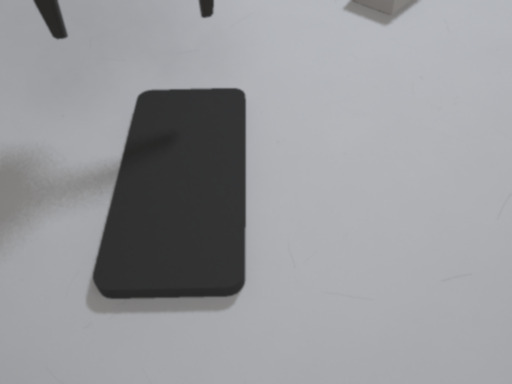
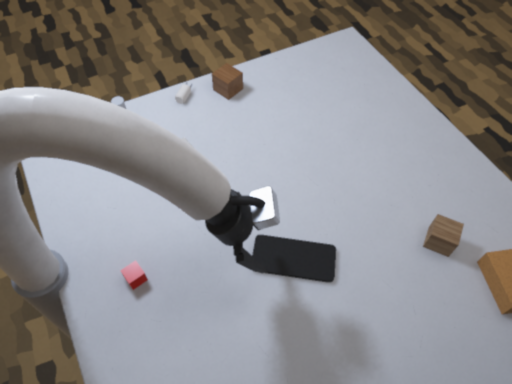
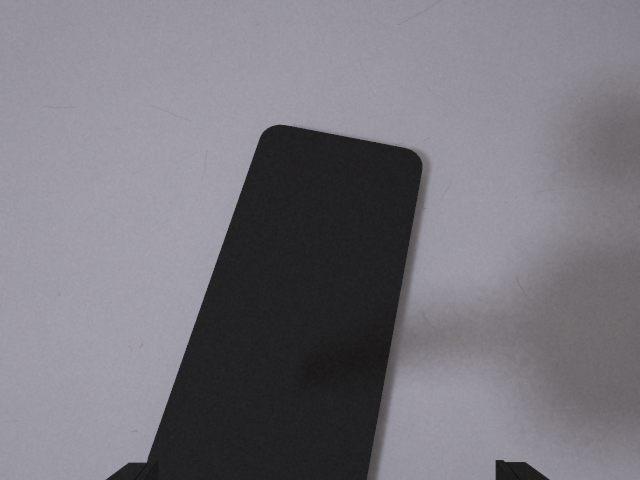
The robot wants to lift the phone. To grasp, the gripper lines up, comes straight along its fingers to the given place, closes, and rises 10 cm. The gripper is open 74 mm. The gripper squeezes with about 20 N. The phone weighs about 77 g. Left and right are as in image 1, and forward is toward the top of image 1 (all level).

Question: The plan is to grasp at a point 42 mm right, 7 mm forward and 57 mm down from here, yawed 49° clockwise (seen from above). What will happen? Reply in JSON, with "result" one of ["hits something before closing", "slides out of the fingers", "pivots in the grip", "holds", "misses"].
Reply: {"result": "slides out of the fingers"}
